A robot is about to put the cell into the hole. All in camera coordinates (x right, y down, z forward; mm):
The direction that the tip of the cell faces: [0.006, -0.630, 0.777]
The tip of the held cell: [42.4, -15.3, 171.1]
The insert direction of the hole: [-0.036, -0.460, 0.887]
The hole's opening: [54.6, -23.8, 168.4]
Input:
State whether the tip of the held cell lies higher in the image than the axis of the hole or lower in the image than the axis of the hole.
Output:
Lower

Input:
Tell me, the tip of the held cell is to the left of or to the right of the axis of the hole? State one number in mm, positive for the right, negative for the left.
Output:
-12

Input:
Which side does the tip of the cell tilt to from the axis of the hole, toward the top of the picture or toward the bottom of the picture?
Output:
Up

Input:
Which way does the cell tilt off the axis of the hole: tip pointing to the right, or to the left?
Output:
Right
